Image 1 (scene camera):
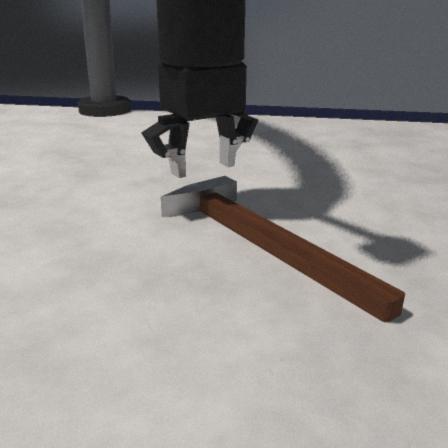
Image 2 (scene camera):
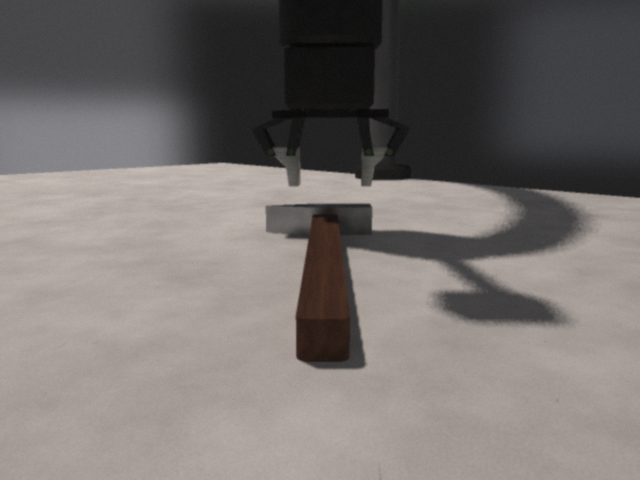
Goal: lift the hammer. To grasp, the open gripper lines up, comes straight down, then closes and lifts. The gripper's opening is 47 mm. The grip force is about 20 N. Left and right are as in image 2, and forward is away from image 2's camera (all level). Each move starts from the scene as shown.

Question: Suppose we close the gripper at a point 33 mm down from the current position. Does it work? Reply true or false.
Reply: false

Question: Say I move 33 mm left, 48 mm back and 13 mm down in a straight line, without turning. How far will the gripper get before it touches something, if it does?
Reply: All the way

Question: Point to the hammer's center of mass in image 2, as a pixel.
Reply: (328, 223)

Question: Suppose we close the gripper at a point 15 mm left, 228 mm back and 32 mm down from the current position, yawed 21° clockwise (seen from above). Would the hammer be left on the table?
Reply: Yes

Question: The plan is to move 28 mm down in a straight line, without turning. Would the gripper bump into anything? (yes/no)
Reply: yes

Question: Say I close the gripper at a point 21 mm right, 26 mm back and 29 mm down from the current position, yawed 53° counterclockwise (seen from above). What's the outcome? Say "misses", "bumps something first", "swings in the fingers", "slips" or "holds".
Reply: bumps something first

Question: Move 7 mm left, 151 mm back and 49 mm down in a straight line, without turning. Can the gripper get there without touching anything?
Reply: No

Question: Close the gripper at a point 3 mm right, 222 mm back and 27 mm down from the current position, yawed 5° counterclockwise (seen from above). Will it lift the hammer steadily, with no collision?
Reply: No.

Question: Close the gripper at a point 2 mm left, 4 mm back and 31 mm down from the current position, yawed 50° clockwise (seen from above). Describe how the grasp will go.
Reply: It's held firmly, and lifts cleanly.

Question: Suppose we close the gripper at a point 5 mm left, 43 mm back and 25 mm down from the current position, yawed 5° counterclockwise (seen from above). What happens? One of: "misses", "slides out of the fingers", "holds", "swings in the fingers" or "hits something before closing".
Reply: holds

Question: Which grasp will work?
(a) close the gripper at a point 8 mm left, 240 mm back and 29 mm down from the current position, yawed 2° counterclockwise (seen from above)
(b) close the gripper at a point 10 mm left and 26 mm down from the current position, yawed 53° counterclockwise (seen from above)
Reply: (b)

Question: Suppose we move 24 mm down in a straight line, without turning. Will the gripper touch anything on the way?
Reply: Yes

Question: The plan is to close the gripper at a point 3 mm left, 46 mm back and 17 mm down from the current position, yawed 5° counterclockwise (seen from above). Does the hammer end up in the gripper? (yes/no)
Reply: no
